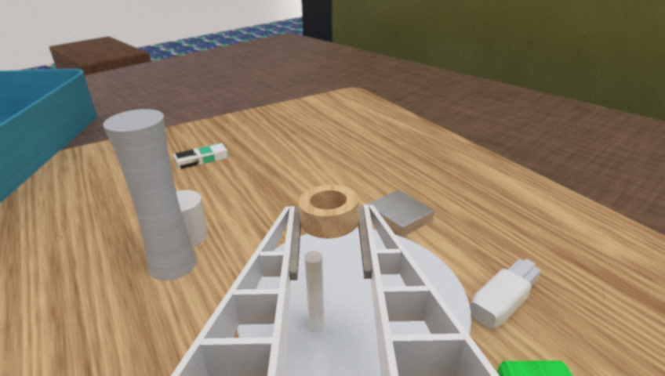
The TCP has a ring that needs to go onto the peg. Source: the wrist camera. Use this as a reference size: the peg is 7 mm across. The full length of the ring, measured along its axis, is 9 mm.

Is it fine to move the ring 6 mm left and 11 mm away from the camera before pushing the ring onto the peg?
Not yet. Tilt the ring's tail end 2 degrees right and 2 degrees toward the camera, pivoting on its bottom. Then make that move, and push it straight on.

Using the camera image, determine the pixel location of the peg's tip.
(313, 256)

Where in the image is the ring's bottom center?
(329, 221)

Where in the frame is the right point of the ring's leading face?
(359, 219)

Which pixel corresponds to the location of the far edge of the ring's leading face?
(328, 206)

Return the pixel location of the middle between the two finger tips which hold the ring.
(329, 210)

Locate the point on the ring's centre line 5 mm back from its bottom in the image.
(329, 209)

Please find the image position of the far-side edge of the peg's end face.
(313, 250)

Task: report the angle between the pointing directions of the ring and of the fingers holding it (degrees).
94

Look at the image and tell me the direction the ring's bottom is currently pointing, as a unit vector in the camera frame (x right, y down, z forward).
[0.06, 0.87, 0.49]

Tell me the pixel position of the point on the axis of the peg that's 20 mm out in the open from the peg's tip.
(311, 214)

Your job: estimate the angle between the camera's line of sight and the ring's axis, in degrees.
56

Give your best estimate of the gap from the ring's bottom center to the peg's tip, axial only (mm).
24

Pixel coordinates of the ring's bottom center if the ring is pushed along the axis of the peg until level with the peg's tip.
(331, 276)
